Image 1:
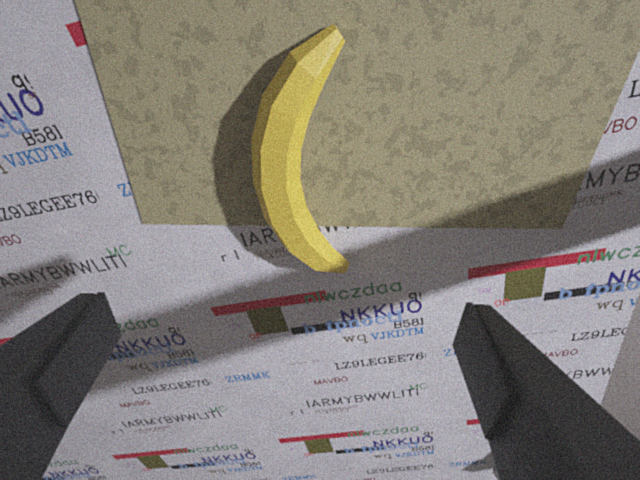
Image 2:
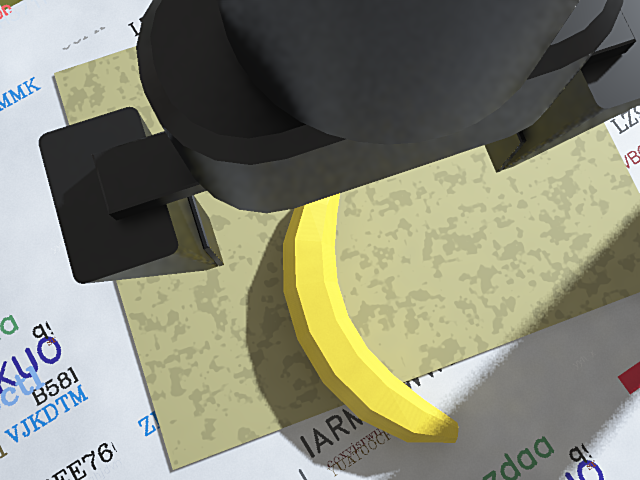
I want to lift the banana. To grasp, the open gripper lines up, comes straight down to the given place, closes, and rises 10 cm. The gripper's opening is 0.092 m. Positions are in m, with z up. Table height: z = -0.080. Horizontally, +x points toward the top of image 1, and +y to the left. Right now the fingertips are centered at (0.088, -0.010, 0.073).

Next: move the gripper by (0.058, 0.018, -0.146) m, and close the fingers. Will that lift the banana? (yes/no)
no

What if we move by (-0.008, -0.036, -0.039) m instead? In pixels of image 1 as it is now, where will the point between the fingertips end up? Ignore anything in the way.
(395, 258)

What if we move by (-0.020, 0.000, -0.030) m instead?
(296, 297)

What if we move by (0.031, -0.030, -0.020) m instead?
(399, 179)

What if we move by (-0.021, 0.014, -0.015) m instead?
(250, 328)

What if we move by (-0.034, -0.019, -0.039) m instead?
(346, 307)

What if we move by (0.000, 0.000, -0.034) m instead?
(295, 246)

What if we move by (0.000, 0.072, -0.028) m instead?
(77, 254)

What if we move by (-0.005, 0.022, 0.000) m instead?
(206, 330)
